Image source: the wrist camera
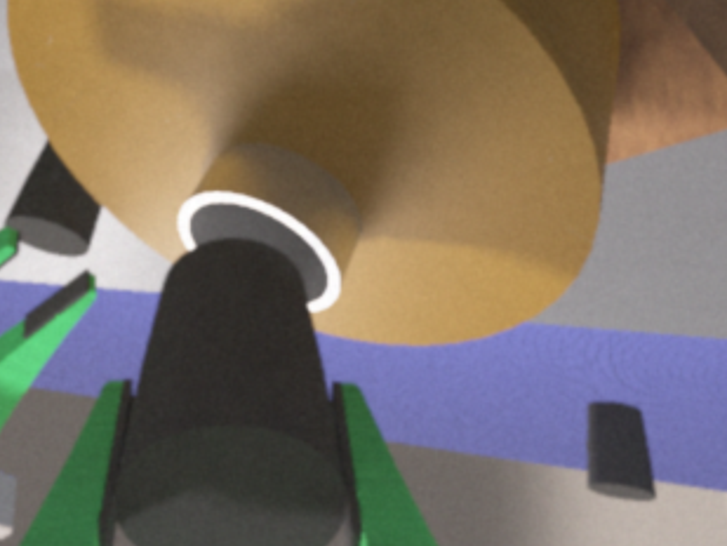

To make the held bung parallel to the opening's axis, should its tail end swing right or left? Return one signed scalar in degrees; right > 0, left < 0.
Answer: -19

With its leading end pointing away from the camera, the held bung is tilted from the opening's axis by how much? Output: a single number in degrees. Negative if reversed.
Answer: 23
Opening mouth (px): (256, 255)
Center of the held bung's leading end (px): (233, 295)
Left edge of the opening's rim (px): (189, 217)
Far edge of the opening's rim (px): (239, 288)
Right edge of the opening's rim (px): (325, 294)
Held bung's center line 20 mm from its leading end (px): (232, 388)
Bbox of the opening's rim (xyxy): [187, 200, 329, 305]
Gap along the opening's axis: 10.0 mm
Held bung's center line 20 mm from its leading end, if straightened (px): (180, 398)
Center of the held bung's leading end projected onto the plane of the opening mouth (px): (256, 251)
